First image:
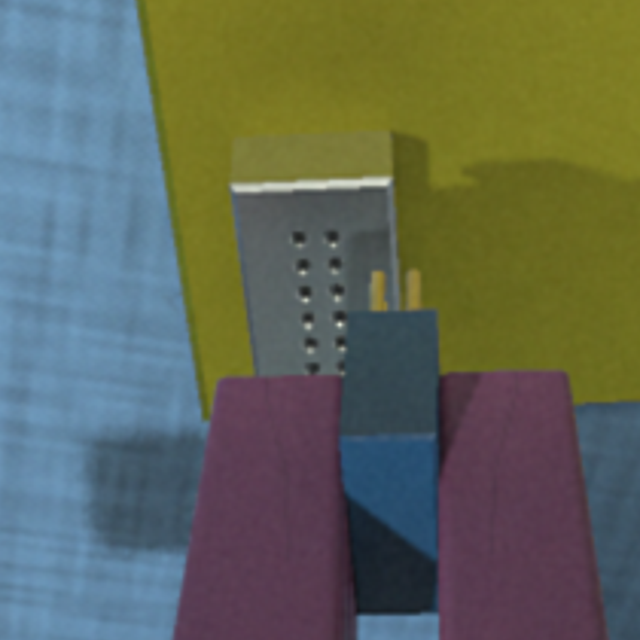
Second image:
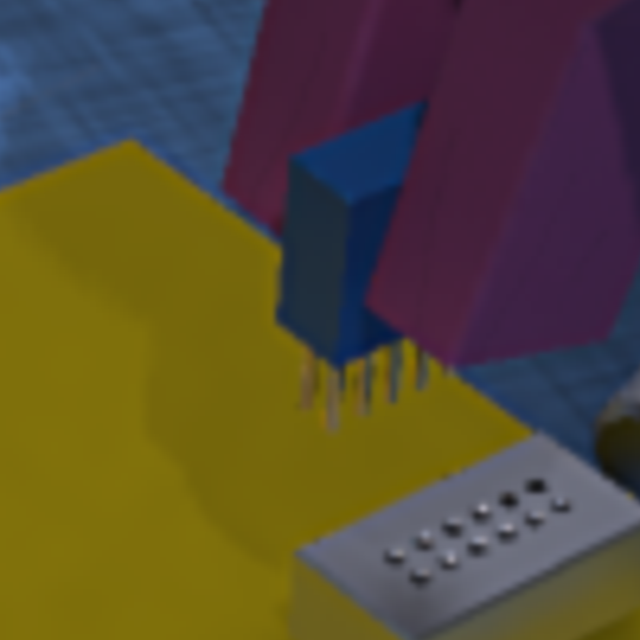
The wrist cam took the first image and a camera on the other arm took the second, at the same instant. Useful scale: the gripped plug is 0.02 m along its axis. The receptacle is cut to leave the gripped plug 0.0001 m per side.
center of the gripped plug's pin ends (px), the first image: [400, 346]
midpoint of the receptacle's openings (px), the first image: [322, 305]
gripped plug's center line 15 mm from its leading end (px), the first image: [395, 481]
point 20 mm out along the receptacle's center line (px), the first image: [319, 471]
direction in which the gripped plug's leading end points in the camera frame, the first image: [0.00, -0.68, 0.74]
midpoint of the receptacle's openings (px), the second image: [479, 531]
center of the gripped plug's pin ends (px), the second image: [392, 382]
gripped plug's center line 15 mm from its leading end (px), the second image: [411, 198]
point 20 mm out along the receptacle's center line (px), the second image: [499, 285]
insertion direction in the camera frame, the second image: [-0.07, 0.88, 0.48]
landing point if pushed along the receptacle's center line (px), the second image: [384, 503]
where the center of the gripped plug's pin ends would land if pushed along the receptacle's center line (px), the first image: [397, 268]

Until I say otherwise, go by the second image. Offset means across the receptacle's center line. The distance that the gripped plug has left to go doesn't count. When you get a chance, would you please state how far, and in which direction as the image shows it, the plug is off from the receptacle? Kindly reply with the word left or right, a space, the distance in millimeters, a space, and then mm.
left 6.6 mm

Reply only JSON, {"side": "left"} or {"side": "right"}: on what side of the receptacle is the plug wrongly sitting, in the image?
{"side": "left"}

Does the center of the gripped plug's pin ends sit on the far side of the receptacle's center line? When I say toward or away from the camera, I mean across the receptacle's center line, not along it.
yes

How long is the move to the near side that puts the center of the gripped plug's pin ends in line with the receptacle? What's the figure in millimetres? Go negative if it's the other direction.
2.2

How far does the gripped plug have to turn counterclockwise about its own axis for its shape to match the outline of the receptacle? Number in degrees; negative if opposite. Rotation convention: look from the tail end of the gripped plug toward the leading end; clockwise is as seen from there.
0

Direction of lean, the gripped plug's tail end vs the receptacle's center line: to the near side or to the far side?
near side

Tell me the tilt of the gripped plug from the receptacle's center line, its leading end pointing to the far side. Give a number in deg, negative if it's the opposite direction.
2

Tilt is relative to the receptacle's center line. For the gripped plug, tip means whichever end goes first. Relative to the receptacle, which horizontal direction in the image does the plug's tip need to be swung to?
Right

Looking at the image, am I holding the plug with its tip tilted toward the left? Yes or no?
Yes
